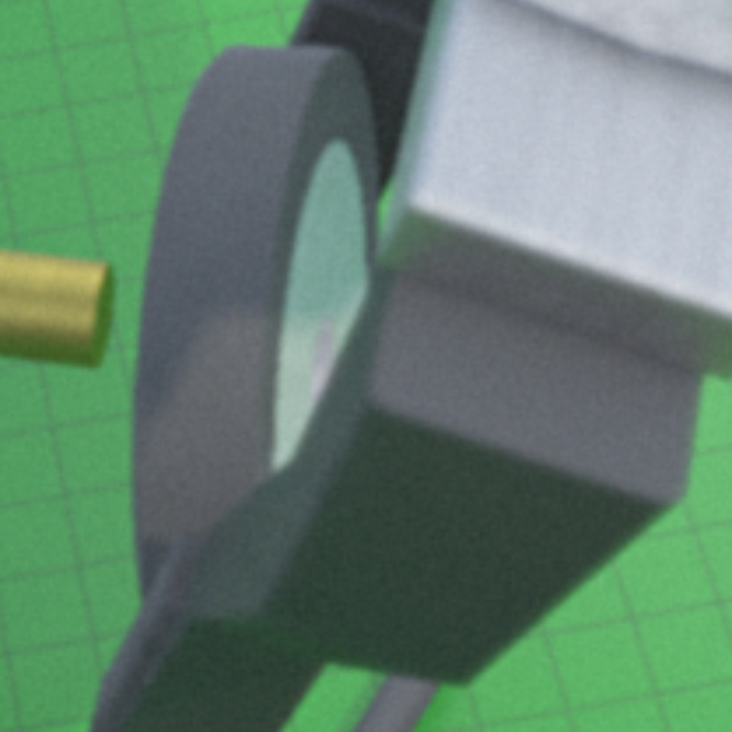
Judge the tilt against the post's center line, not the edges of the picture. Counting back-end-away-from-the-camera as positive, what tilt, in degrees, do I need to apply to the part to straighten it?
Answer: 4 degrees

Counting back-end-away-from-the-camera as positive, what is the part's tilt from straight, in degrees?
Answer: -4 degrees

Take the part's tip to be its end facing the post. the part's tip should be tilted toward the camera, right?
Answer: yes

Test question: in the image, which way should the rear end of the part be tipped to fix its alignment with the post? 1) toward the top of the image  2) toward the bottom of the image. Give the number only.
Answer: 2

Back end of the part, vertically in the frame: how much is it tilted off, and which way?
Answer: 3°, up

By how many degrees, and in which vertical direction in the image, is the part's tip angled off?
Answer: 3° down

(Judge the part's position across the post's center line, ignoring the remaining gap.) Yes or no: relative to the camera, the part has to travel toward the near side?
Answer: No

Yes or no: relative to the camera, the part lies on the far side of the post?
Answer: No

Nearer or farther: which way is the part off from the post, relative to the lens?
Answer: Nearer

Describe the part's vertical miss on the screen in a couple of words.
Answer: Too far down

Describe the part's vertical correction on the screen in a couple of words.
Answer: Move it up
